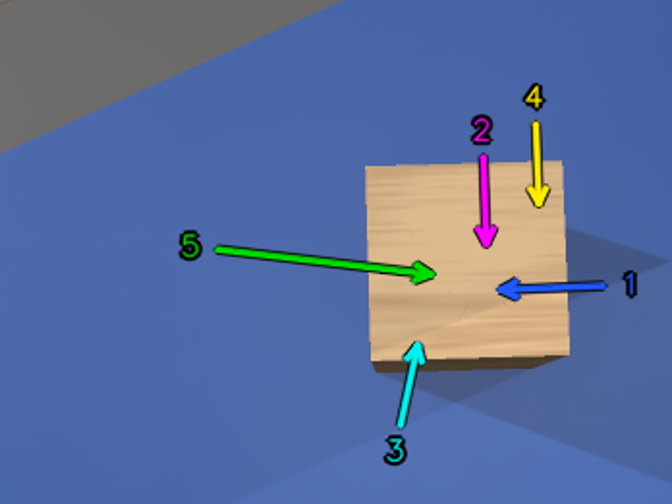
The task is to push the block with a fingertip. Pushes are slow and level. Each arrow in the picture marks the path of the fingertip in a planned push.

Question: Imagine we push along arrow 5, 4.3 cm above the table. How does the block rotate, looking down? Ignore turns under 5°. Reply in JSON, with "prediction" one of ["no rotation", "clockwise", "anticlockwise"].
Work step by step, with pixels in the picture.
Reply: The push goes from (217, 249) to (430, 274).
In the picture, it goes mostly right.
The center of mass is at (458, 278).
The push's line passes through the center of mass.
Pushing right, through the center of mass, slides it with almost no turn.
Answer: {"prediction": "no rotation"}
